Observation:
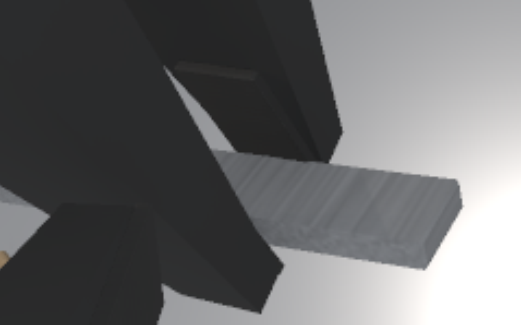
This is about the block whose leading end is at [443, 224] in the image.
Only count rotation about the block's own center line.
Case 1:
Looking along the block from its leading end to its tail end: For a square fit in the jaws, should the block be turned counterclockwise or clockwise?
Counterclockwise
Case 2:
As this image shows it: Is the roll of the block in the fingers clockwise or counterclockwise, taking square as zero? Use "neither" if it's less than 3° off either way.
Clockwise
